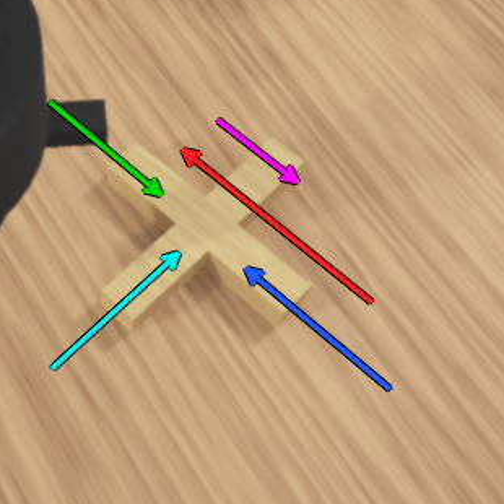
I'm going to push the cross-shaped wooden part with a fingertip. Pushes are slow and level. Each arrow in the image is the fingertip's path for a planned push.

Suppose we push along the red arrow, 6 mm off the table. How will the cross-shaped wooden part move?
It slides, and turns counterclockwise by about 50° (seen from above).
